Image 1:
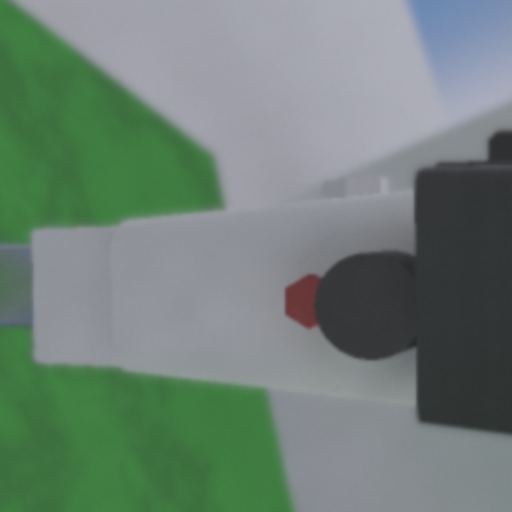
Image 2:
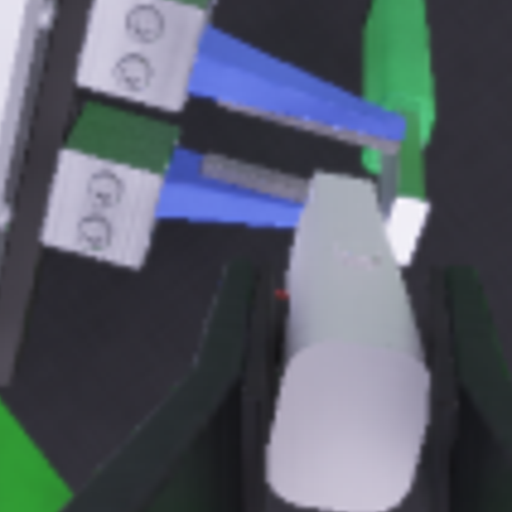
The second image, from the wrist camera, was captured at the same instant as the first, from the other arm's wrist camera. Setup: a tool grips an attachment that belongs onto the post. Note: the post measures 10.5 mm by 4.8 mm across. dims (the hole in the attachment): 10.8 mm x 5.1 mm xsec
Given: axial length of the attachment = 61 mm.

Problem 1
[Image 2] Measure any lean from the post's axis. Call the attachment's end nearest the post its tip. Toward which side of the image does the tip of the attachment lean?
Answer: Left
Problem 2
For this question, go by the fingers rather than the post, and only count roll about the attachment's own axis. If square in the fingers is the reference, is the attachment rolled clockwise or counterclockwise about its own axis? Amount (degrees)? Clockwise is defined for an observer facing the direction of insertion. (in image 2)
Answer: 9.7° clockwise
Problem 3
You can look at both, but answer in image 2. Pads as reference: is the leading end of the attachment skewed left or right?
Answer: left
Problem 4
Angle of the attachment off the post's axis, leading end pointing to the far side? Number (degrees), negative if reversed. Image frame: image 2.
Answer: 1.4
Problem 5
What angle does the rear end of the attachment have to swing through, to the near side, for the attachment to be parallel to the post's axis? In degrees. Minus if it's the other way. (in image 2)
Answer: -1.4
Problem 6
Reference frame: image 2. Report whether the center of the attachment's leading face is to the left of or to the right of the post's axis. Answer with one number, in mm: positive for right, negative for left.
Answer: -10.3
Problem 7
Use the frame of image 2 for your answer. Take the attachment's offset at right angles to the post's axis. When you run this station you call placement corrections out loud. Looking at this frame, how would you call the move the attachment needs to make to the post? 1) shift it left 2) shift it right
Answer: 2
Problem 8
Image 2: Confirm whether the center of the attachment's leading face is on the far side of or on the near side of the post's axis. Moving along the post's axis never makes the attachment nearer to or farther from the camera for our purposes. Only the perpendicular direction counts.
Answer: near side
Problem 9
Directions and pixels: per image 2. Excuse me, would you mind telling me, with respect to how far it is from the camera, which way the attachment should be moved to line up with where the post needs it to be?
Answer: Farther from the camera
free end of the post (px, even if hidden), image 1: (89, 289)
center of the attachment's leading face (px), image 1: (52, 294)
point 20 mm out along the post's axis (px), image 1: (242, 296)
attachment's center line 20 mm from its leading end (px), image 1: (217, 295)
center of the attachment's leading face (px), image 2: (334, 221)
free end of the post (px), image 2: (402, 230)
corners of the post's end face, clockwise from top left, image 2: (397, 196), (427, 204), (407, 264), (377, 256)
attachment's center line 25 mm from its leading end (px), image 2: (339, 293)
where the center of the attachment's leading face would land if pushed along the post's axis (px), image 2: (335, 217)
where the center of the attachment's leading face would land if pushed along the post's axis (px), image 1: (42, 293)
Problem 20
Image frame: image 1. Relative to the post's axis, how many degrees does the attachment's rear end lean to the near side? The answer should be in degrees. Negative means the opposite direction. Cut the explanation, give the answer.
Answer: -2.3
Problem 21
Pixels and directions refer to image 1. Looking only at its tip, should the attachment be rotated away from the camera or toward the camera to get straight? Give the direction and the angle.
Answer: Away from the camera, 2.3°
